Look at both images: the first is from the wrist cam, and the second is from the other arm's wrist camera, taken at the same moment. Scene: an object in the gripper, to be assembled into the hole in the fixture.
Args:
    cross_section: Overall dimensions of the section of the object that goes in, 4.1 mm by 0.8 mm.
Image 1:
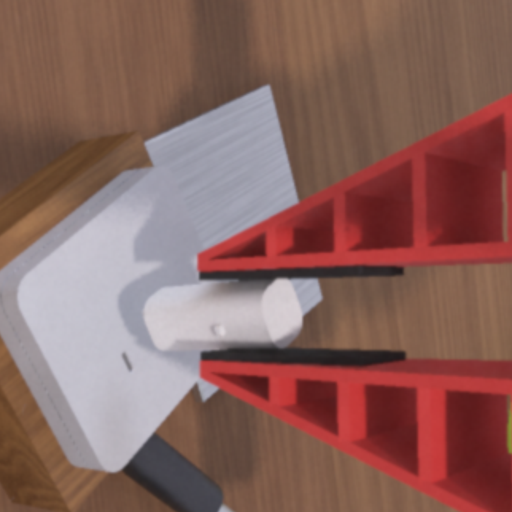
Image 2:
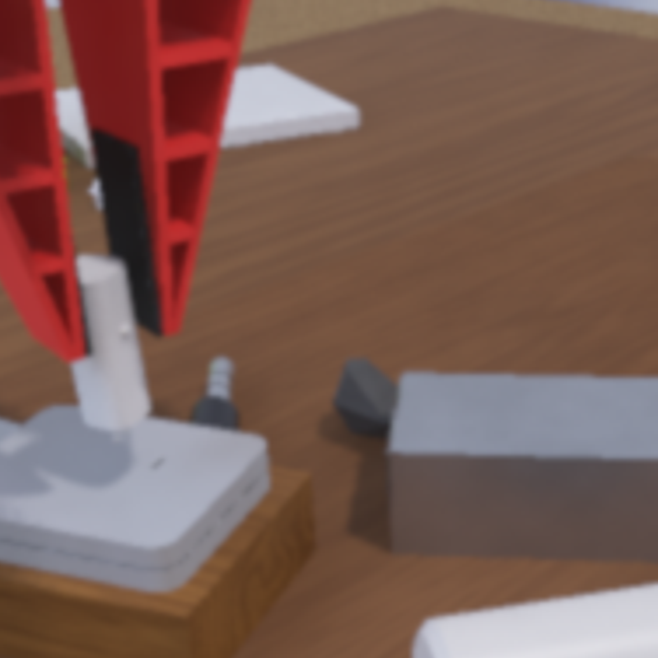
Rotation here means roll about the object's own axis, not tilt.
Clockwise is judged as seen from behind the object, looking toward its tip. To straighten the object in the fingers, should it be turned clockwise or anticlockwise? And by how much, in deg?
27° clockwise
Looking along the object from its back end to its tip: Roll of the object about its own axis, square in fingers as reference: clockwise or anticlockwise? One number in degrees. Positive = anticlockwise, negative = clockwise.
27
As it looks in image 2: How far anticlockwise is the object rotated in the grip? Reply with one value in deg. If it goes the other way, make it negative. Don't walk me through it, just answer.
27
